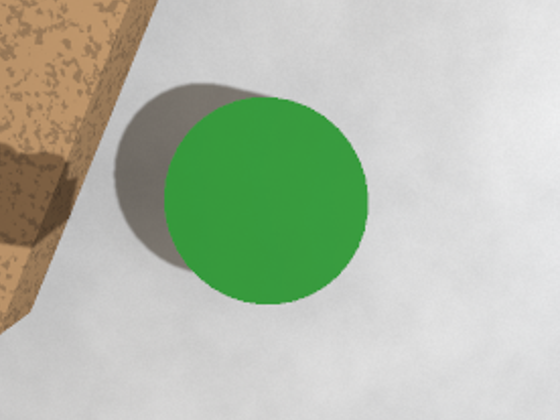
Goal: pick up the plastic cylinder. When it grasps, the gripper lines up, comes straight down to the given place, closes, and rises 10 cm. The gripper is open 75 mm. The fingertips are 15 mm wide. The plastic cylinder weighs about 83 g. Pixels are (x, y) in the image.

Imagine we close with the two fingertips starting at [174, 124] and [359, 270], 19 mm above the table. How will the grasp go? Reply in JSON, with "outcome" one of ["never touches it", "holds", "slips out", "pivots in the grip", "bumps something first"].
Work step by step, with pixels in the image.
Way in: clear.
The fingers overlap it by 11 mm from their tips.
Width at the pads: 62 mm
Once gripped, the pads press on it head-on.
Weight: about 83 g
Center of mass: [268, 199], 1 mm horizontally from the middle of where it's gripped
The pads can hold that.
Answer: {"outcome": "holds"}
